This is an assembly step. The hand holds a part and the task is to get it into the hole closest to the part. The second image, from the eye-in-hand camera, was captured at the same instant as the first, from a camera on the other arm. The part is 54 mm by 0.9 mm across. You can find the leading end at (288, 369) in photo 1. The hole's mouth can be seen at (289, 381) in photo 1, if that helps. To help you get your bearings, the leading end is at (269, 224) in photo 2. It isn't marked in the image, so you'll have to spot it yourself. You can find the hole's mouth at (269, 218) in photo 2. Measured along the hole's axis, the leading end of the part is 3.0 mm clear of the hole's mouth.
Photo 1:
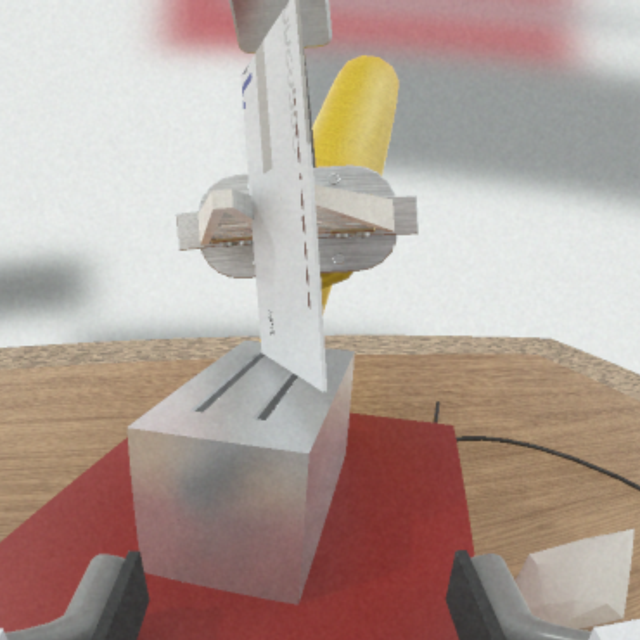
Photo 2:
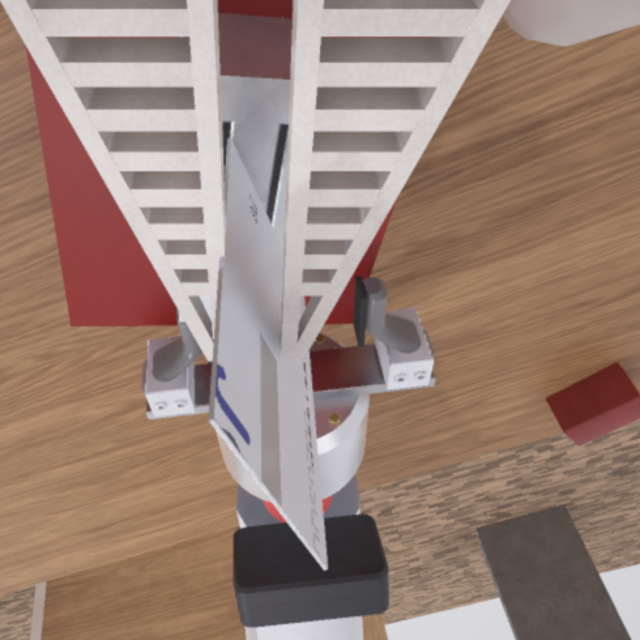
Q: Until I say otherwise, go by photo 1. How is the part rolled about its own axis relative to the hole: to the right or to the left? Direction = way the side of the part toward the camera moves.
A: Right
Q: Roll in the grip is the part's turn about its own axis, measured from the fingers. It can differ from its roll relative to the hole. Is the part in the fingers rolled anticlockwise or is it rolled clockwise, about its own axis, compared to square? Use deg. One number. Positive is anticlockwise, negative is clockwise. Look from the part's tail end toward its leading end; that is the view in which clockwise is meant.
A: 23
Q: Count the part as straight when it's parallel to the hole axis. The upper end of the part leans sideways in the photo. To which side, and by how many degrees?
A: Left, 7°
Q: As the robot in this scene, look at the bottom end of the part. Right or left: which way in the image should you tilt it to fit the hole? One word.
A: left
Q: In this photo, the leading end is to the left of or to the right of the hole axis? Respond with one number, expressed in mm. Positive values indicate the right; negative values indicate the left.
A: -0.3
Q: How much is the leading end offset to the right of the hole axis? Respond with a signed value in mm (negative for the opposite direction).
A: -0.3
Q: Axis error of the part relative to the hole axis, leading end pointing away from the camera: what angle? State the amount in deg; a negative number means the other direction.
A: -4
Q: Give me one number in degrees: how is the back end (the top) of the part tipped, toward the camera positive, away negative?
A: -4°
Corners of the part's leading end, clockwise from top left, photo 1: (263, 354), (265, 353), (324, 390), (320, 391)
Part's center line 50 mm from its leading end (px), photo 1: (274, 171)
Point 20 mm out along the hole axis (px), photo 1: (292, 303)
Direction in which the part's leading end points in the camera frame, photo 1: [0.07, 0.96, 0.29]
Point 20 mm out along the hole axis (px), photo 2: (280, 266)
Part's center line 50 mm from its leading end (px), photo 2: (273, 357)
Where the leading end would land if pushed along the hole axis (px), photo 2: (268, 217)
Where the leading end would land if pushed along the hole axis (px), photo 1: (287, 380)
